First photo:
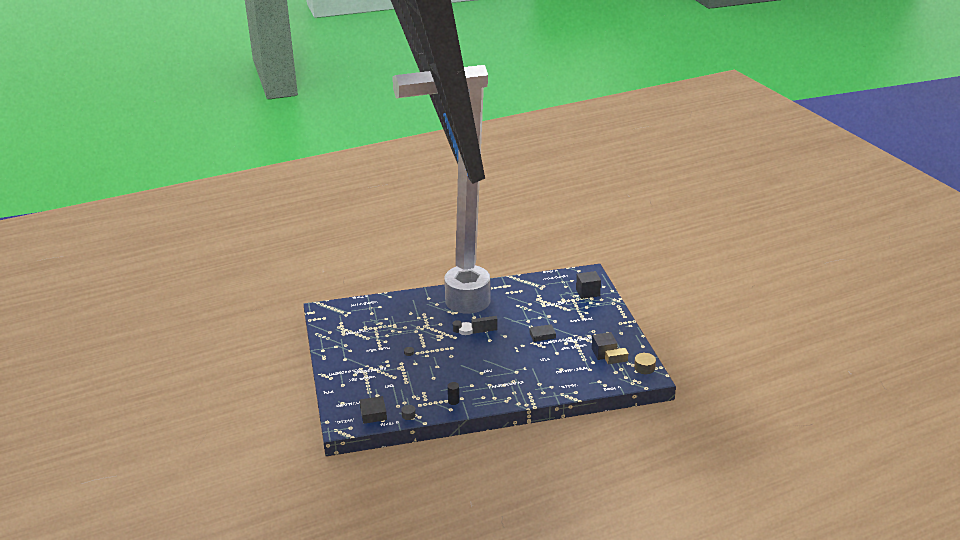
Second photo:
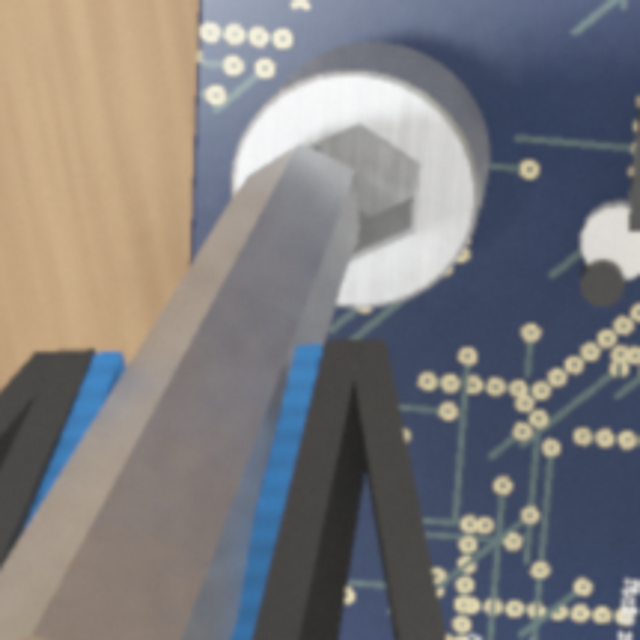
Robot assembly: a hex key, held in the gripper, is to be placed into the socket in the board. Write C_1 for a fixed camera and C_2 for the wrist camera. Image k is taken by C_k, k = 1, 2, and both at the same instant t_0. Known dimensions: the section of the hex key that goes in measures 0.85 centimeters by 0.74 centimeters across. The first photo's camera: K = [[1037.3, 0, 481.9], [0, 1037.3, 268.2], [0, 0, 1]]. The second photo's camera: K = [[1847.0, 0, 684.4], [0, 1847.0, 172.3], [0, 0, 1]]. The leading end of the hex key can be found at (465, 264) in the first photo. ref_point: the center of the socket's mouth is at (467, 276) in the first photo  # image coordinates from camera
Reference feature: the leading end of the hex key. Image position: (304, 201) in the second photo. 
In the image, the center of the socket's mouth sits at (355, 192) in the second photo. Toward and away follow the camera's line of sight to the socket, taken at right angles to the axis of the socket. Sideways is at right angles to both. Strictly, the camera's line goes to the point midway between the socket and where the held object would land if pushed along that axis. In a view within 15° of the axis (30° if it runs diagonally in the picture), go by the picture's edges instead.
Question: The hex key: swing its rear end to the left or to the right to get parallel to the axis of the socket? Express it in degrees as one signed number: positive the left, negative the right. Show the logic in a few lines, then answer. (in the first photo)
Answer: Leading end at (465, 264)
50 mm back along its center line: (469, 149)
If it were straight, that would be at (462, 146)
The difference has a component of 7.0 px to the right
At about 2.79 px/mm, that's 7.0 / 2.79 = 2.5 mm
Its rear end leans asin(2.5 / 50) = 3° that way, so its leading end points to the left
Final answer: 3
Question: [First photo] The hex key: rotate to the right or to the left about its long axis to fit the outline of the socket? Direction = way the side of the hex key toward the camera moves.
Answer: Left
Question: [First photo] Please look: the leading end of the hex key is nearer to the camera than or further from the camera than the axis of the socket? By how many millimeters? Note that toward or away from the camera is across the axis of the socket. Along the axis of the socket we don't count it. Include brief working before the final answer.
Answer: The first photo: leading end at (465, 264), socket at (467, 276)
The second photo: leading end at (304, 201), socket at (355, 192)
Let g be the gap along the axis, d the offset away from the first photo's camera, and s the offset to the right in the first photo
s ≈ -0.5 mm
In the first photo it looks 4.5 mm out along the axis: 0.84 g + 0.54 d = 4.5
In the second photo it looks -2.8 mm across the axis (right is positive): -0.98 d - 0.2 s = -2.8
Solving: g = 3.5 mm, d = 3.0 mm
Final answer: 3.0 mm further
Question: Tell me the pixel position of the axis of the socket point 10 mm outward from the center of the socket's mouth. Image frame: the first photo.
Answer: (466, 254)
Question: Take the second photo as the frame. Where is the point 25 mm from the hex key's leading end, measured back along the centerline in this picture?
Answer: (256, 305)
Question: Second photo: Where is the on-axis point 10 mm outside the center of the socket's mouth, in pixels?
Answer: (334, 232)
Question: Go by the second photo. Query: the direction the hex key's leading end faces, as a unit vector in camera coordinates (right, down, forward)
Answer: [-0.09, -0.22, 0.97]
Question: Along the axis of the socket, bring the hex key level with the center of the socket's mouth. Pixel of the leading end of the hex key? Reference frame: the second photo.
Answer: (312, 187)
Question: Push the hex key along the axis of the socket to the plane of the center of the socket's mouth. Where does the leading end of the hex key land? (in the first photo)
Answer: (465, 272)
